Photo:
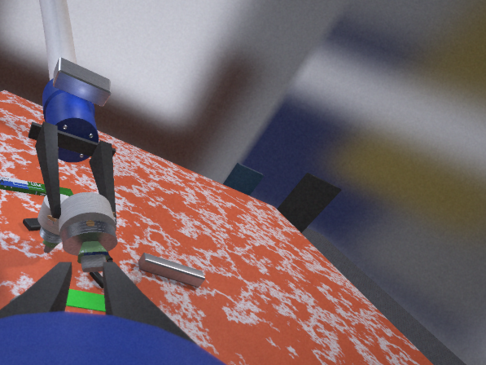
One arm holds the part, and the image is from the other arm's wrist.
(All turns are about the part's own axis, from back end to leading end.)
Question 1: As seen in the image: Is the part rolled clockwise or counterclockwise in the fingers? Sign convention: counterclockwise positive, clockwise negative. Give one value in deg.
19
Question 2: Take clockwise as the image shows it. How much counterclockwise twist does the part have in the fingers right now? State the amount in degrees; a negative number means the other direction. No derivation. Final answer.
19
